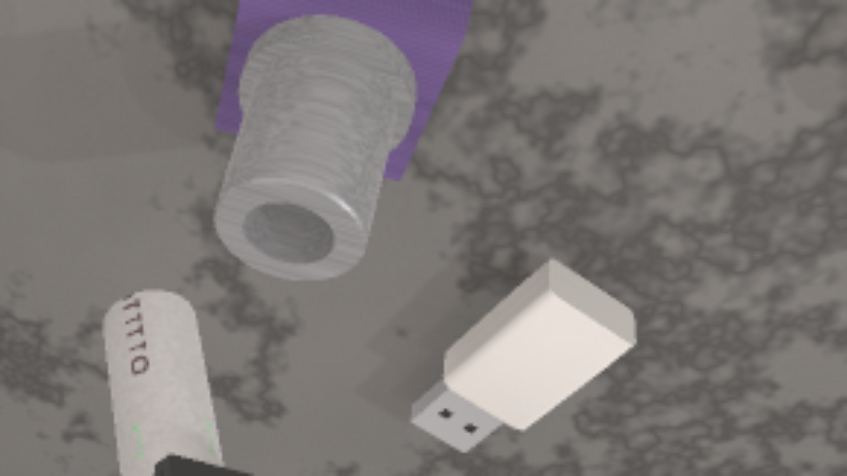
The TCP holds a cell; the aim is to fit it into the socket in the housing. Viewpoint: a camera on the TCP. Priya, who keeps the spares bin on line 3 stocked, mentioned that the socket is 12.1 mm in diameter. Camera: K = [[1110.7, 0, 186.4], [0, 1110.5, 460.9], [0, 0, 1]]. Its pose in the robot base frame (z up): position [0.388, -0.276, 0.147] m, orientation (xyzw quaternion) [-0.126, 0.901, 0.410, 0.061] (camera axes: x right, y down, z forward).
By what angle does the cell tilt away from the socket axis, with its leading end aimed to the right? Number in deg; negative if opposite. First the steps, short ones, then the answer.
Leading end at [149, 321]
10 mm back along its center line: [159, 388]
If it were straight, that would be at [124, 396]
The difference has a component of 31.9 px to the right
At about 9.24 px/mm, that's 31.9 / 9.24 = 3.5 mm
Its rear end leans asin(3.5 / 10) = 20° that way, so its leading end points to the left
Final answer: -20
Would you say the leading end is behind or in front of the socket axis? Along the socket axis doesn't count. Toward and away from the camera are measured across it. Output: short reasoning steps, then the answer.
Leading end at [149, 321], socket at [288, 234]
Gap along the axis ≈ 23.3 mm
Pushed straight in, it lands at [200, 165]
Its miss has a component of 40.4 px toward the viewer
Scale that way ≈ 5.14 px/mm
Offset = 40.4 / 5.14 = 7.9 mm
Final answer: In front
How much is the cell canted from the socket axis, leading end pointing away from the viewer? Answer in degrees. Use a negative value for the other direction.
14
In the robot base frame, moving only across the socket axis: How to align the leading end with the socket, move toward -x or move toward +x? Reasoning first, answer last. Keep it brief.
Move to the right ≈ 13.0 mm, along [-1.00, 0.02, -0.01]
Move away from the viewer ≈ 7.9 mm, along [0.03, 0.96, -0.27]
x: 13.0 × -1.0 + 7.9 × 0.03 = -12.8 mm
Final answer: -x
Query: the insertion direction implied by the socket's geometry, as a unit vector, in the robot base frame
[0.00, -0.27, -0.96]
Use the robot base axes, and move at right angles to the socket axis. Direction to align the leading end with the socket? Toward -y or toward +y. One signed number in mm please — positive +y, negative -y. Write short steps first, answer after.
Move to the right ≈ 13.0 mm, along [-1.00, 0.02, -0.01]
Move away from the viewer ≈ 7.9 mm, along [0.03, 0.96, -0.27]
y: 13.0 × 0.02 + 7.9 × 0.96 = 7.8 mm
Final answer: 7.8
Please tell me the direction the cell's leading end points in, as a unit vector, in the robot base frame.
[0.35, -0.04, -0.94]
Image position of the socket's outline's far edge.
[278, 261]
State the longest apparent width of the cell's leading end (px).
89
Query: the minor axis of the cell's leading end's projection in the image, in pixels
61
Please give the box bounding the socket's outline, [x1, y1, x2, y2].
[242, 202, 334, 264]
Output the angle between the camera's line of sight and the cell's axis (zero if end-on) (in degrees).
47
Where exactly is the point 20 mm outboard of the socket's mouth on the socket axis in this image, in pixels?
[252, 364]
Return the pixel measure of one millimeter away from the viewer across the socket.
4.9
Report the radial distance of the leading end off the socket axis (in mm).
15.2
